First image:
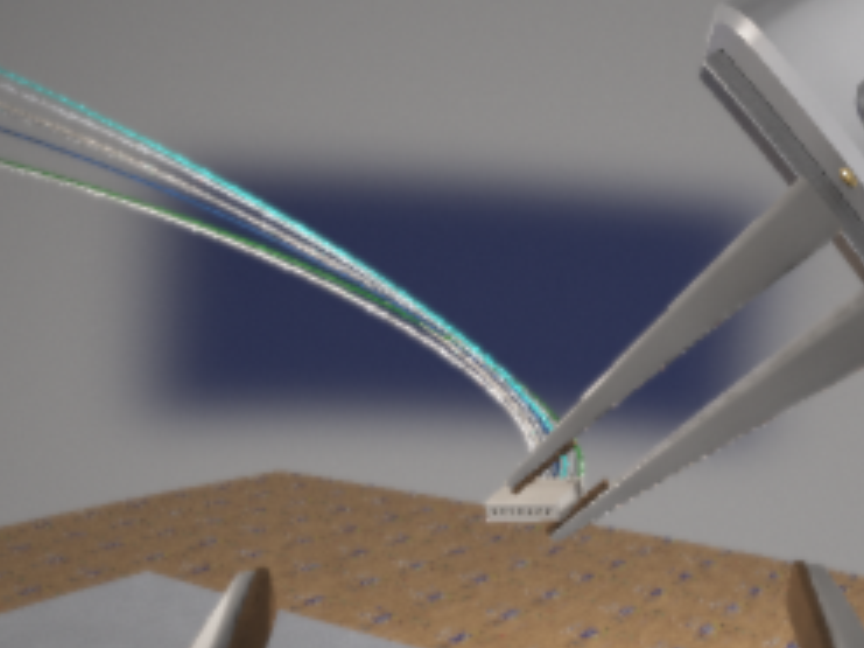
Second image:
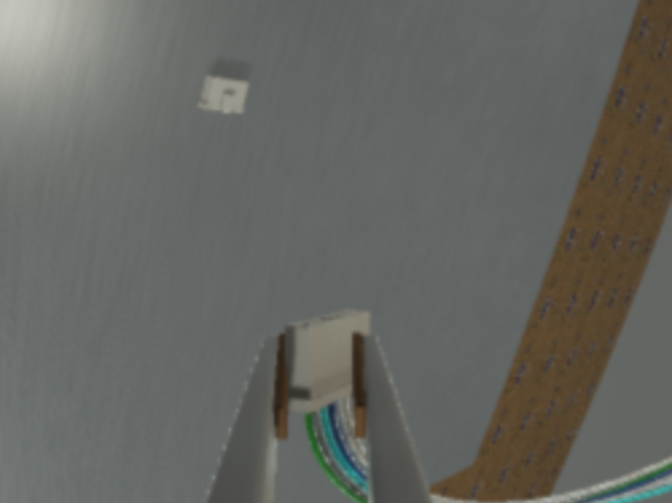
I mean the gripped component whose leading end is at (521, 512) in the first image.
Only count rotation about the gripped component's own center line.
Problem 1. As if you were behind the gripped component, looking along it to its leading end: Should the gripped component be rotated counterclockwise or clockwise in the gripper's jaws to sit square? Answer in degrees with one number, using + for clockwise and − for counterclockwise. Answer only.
31
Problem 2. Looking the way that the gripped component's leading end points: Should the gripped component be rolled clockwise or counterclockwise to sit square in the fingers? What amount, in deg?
31° clockwise
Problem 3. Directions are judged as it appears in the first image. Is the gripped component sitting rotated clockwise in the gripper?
yes
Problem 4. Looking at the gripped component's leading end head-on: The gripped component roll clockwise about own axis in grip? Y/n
yes
